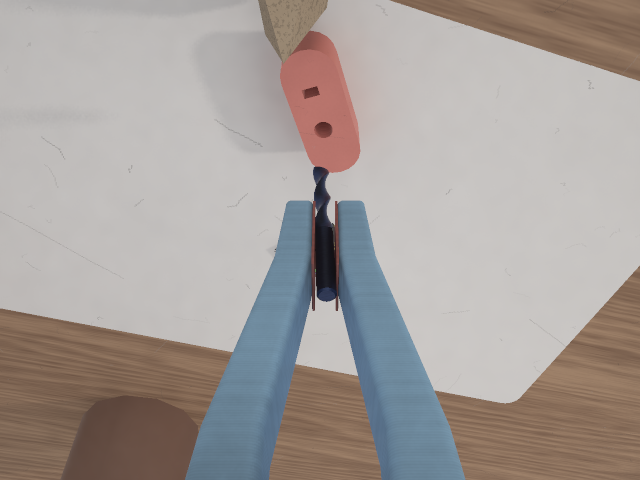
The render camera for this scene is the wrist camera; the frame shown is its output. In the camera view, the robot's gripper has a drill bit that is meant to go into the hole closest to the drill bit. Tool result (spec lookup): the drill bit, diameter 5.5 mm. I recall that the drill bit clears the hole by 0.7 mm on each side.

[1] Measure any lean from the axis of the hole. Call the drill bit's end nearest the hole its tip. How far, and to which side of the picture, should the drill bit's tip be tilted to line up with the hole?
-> 2° to the right
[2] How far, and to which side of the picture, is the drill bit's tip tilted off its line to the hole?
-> 2° to the left
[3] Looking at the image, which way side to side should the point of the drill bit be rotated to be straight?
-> Right
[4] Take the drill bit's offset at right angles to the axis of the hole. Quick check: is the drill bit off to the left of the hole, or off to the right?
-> It's off to the left.
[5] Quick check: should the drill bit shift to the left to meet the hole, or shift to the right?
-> It should shift to the right.
